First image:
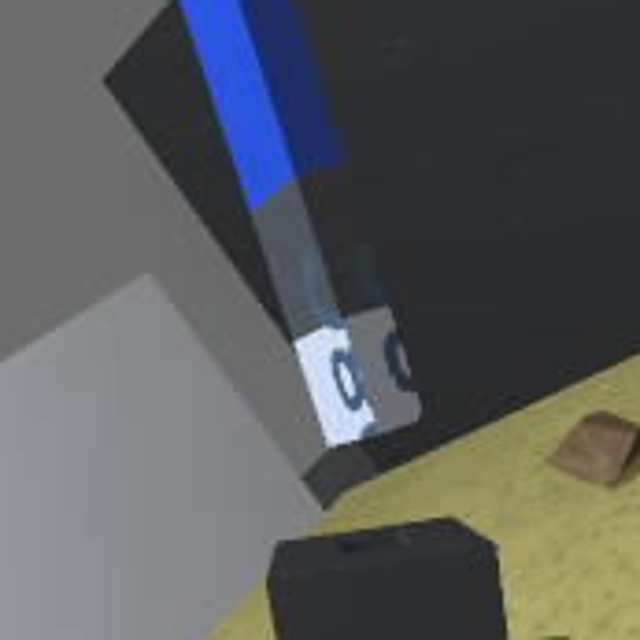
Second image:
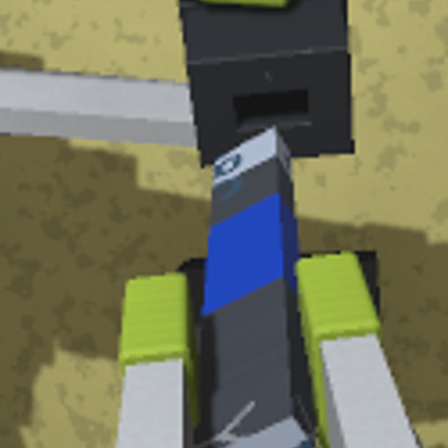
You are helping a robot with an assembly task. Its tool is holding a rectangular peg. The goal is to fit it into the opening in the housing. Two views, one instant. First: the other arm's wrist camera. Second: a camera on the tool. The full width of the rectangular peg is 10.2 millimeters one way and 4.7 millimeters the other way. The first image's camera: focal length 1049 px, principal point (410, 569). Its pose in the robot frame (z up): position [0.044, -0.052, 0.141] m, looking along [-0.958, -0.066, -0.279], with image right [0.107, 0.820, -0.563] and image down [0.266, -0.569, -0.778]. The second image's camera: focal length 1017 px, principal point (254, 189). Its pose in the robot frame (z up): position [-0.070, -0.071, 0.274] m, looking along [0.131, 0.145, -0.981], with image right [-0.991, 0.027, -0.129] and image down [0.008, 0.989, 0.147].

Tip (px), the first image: (374, 433)
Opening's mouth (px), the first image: (372, 541)
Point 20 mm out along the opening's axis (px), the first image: (340, 326)
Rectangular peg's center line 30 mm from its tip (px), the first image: (264, 94)
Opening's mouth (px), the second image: (272, 110)
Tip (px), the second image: (252, 156)
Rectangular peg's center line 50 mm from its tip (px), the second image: (253, 348)
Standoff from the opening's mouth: 10 mm
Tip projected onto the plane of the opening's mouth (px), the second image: (250, 120)
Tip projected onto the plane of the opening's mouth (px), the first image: (390, 542)

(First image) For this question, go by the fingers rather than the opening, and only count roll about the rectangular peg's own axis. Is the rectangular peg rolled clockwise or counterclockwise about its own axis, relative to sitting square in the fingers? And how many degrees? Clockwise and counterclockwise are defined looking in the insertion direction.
Counterclockwise, 24°

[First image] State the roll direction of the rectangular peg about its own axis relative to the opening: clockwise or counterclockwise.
Counterclockwise

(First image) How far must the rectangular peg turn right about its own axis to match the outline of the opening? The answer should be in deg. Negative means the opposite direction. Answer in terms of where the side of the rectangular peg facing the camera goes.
-25

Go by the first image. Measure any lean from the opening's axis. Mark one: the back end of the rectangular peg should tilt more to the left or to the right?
right

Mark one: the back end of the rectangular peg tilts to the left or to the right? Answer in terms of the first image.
left

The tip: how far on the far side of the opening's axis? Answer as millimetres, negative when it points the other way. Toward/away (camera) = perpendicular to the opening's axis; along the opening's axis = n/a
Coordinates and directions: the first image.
-3

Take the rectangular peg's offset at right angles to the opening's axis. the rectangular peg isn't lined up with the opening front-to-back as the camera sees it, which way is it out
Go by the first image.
forward, toward the camera

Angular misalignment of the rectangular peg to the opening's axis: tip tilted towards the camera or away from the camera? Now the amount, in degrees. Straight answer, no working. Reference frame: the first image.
Away, 1°
